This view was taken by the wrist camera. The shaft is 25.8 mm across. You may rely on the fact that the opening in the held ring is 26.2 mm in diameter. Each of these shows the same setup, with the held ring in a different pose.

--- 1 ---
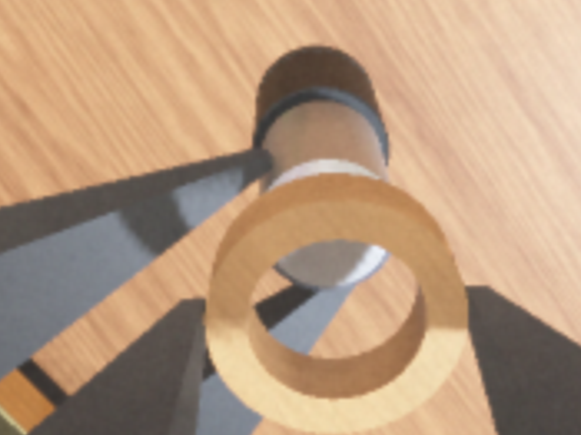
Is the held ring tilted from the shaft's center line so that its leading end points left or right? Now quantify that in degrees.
0 degrees

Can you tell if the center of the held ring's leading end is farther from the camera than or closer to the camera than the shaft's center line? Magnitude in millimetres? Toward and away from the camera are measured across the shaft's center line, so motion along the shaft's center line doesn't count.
0.0 mm
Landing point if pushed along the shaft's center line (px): [328, 232]

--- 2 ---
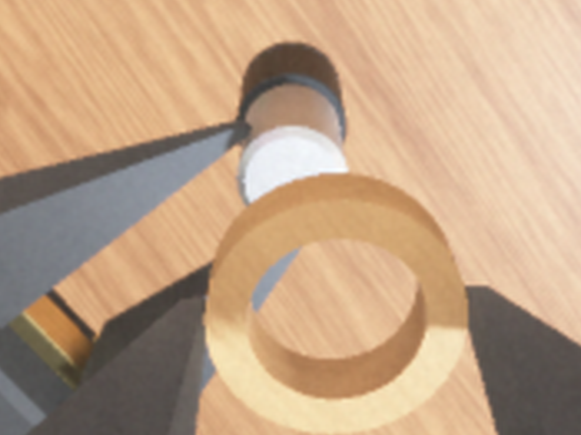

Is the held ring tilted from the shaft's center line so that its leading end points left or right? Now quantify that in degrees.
0 degrees

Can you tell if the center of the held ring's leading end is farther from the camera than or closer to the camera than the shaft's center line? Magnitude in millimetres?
Closer, 9.8 mm
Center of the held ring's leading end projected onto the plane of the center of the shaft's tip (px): [319, 140]

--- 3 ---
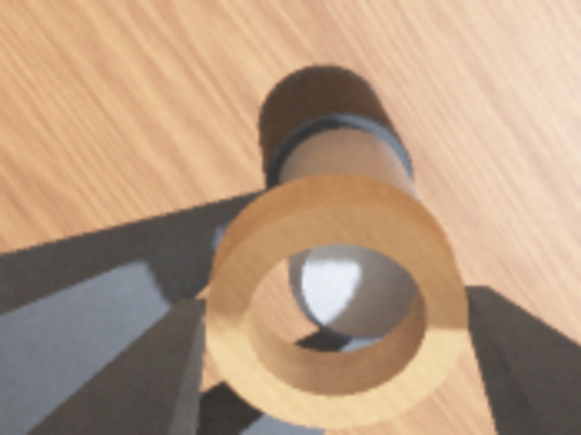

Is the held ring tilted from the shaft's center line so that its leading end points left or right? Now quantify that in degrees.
Right, 5 degrees

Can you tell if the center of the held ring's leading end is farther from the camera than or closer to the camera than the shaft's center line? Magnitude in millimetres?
Closer, 2.7 mm
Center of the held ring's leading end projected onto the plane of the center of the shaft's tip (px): [331, 272]

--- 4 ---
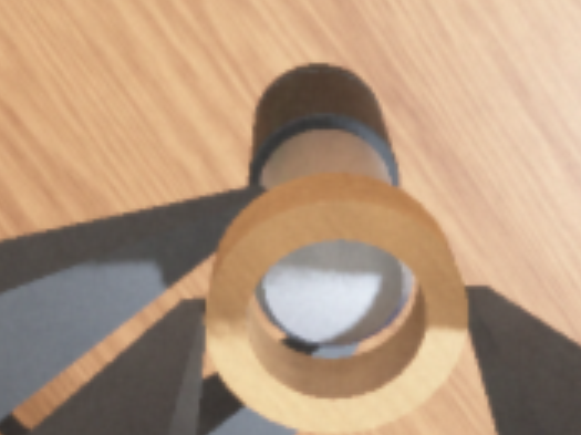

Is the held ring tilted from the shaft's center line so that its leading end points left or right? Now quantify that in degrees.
0 degrees

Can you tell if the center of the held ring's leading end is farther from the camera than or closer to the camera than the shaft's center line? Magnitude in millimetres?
0.0 mm
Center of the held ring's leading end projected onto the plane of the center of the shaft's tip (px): [333, 283]

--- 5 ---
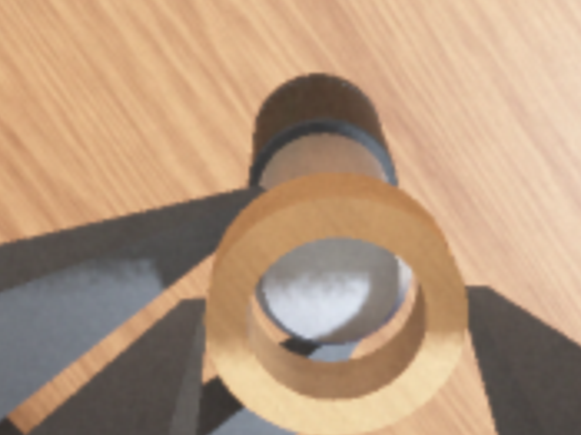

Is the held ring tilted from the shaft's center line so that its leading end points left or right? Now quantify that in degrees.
0 degrees

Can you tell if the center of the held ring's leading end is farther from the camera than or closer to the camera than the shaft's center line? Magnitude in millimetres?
0.0 mm
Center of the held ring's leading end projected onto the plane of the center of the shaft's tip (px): [332, 280]

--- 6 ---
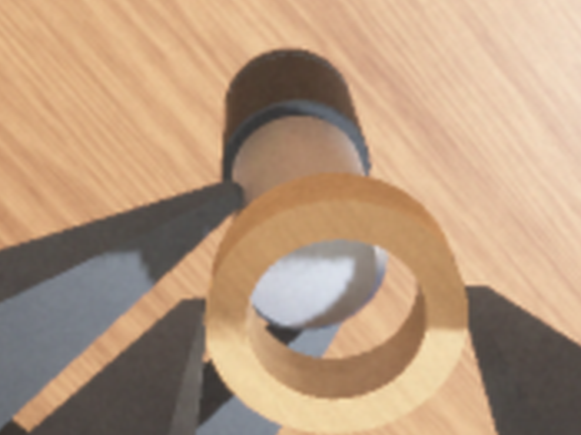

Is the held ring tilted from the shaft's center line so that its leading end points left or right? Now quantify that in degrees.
Right, 3 degrees

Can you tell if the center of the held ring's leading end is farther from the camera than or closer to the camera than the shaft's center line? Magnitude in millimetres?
Farther, 0.7 mm
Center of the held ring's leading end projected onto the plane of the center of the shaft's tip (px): [331, 270]

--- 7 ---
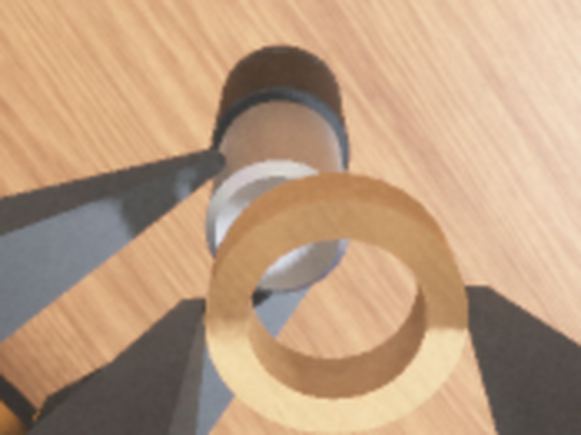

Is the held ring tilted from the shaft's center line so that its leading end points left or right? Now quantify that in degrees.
0 degrees

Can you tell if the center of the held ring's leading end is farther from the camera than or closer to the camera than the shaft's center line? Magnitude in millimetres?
Farther, 0.9 mm
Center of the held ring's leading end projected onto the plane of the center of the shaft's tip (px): [329, 236]
